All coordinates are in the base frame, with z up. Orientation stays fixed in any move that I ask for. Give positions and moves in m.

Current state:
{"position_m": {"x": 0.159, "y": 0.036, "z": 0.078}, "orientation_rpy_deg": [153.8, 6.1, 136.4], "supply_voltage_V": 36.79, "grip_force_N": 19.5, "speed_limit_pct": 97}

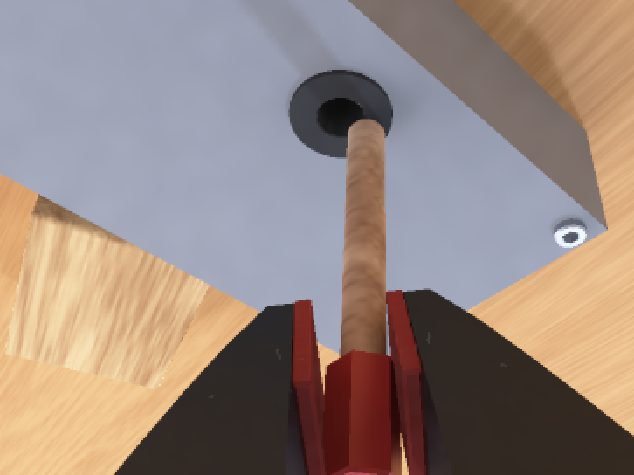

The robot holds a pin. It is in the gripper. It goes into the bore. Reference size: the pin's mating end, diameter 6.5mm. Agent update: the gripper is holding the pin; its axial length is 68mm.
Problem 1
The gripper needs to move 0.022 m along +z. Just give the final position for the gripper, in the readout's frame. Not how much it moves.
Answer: {"x": 0.159, "y": 0.036, "z": 0.100}
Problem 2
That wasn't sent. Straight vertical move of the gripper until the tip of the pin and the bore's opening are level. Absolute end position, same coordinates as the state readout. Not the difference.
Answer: {"x": 0.159, "y": 0.036, "z": 0.077}
